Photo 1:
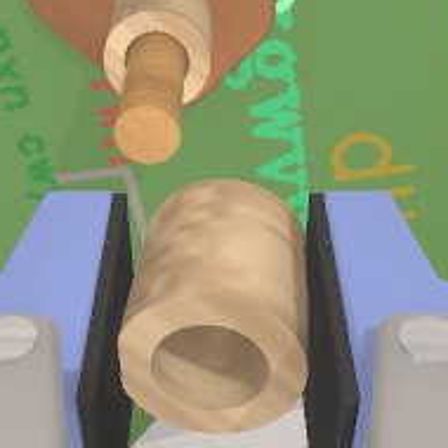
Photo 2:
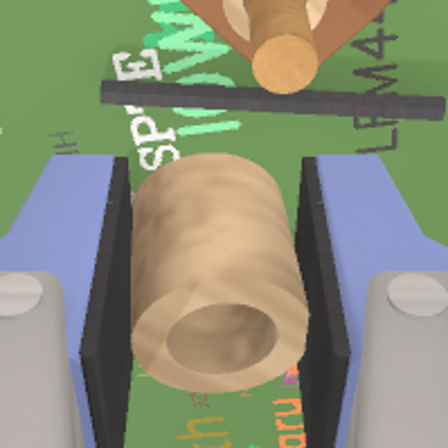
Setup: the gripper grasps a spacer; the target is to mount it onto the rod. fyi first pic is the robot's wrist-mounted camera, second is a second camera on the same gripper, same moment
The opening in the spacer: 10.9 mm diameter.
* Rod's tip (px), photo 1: x=147, y=135
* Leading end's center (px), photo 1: x=226, y=246
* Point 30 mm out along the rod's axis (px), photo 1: x=128, y=274
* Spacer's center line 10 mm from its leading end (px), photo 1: x=218, y=305
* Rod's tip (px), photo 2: x=285, y=65
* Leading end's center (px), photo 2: x=207, y=211
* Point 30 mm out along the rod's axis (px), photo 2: x=304, y=192
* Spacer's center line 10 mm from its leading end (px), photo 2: x=214, y=274
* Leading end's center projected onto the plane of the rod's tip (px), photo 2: x=208, y=86
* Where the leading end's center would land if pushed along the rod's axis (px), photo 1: x=224, y=114
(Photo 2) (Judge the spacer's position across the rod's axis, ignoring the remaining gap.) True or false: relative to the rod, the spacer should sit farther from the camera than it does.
False
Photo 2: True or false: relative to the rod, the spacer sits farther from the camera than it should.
True
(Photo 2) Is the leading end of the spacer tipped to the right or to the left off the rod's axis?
Left
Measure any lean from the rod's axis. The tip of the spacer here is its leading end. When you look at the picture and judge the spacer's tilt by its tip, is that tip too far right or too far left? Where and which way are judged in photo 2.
The tip is too far left.
